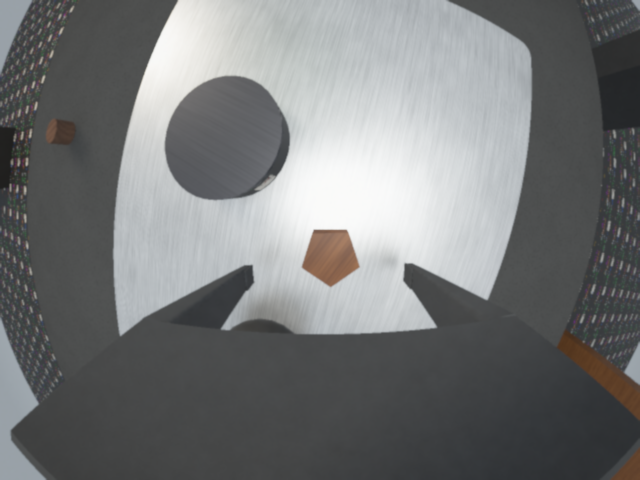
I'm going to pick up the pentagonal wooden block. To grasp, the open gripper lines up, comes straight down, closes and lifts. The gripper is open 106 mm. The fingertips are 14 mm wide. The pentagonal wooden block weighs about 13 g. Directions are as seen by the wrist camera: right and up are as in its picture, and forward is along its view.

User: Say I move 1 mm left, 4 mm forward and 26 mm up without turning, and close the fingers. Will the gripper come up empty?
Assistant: No
